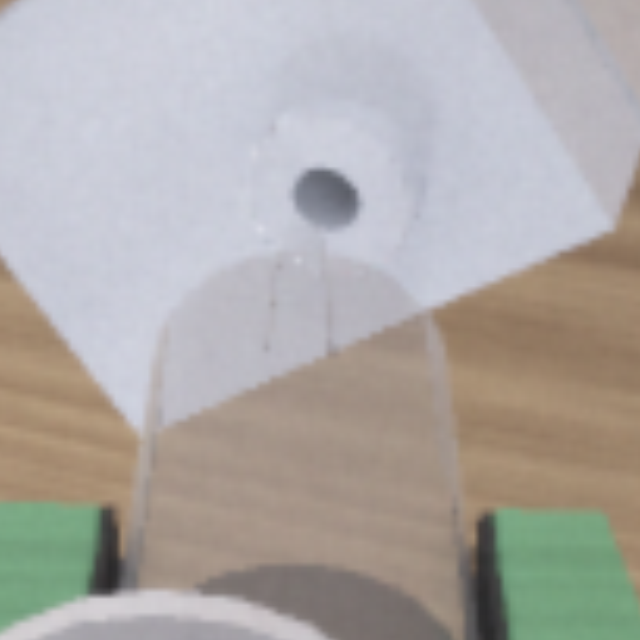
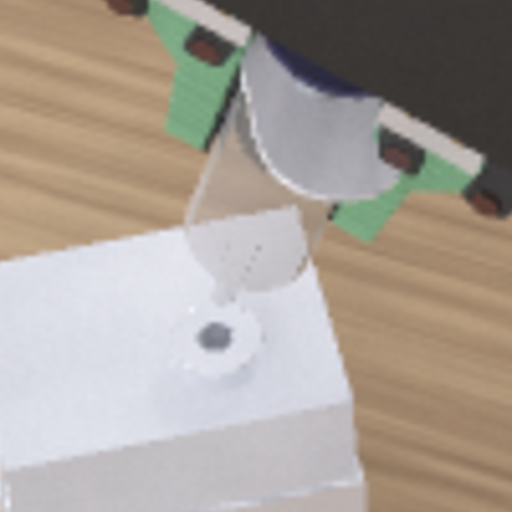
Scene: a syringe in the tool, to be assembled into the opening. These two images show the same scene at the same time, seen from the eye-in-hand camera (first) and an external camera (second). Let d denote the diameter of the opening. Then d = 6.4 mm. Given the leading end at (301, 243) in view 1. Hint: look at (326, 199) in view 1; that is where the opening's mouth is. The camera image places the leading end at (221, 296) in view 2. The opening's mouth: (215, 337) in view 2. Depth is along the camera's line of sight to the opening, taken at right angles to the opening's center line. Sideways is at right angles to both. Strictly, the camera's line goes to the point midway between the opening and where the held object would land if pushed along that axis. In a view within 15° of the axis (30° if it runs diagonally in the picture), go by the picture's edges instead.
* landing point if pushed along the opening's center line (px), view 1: (339, 191)
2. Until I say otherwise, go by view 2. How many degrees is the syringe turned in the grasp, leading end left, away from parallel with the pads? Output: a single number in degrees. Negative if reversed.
0
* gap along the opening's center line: 10.2 mm
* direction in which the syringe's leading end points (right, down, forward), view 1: [-0.01, -0.67, 0.75]
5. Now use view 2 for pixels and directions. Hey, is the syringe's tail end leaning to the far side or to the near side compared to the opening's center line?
near side
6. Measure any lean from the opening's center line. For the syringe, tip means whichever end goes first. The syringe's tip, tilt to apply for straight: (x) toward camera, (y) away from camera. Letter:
x
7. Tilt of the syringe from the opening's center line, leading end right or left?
left
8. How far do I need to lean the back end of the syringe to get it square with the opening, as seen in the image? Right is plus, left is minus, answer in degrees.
-16°
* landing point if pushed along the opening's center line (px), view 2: (224, 334)
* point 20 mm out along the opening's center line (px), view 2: (208, 260)
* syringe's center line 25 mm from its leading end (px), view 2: (256, 217)
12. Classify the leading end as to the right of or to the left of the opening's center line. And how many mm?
1.6 mm right
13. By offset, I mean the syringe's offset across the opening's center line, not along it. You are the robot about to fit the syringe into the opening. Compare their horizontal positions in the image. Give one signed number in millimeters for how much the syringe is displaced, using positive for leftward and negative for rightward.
-1.6 mm
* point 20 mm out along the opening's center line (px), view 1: (246, 309)
